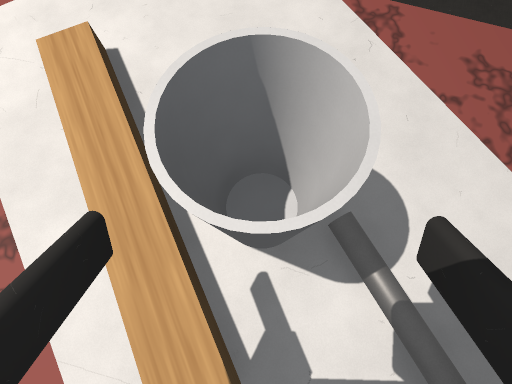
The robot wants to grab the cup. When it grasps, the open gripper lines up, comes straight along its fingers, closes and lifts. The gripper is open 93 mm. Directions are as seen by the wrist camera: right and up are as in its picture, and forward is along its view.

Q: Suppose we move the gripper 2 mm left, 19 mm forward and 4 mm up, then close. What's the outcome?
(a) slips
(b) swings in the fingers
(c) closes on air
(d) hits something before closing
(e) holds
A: a

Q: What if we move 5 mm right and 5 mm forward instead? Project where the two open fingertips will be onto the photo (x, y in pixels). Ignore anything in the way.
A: (131, 232) and (427, 237)

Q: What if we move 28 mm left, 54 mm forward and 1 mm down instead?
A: (105, 220) and (298, 223)

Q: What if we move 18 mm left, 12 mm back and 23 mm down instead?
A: (16, 330) and (375, 340)

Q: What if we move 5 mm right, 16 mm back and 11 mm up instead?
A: (101, 199) and (478, 204)

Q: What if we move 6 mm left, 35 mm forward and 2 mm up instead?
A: (136, 218) and (359, 221)
